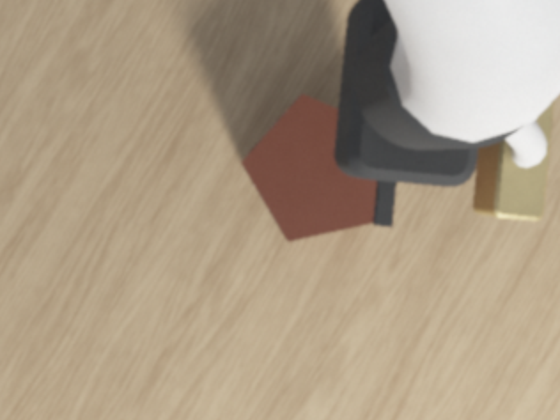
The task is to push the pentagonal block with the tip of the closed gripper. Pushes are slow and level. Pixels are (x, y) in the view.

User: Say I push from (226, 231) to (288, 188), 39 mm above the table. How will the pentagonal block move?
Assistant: It slides along with almost no turn.
